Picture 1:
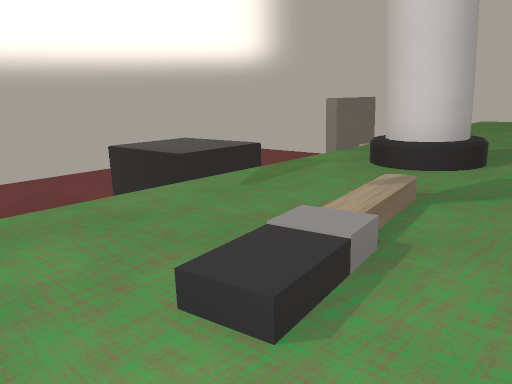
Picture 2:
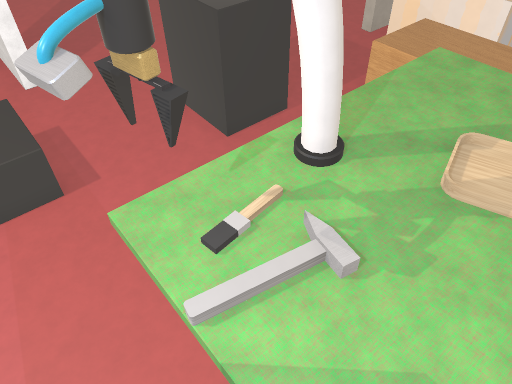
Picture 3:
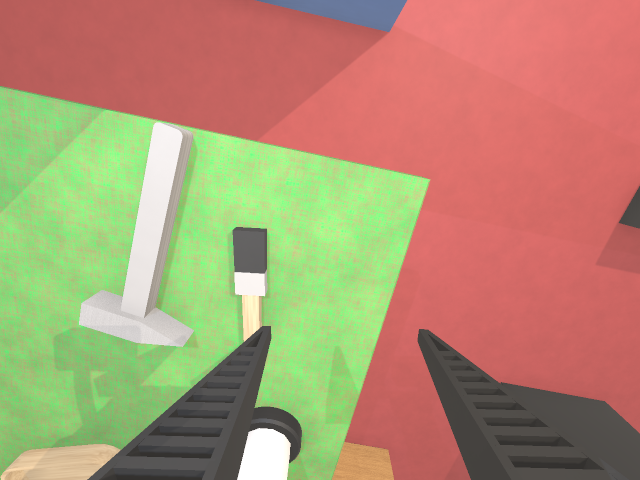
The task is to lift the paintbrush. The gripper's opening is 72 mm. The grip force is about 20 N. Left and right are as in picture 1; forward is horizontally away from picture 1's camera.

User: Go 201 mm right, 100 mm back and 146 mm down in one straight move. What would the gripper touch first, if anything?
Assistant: The hammer
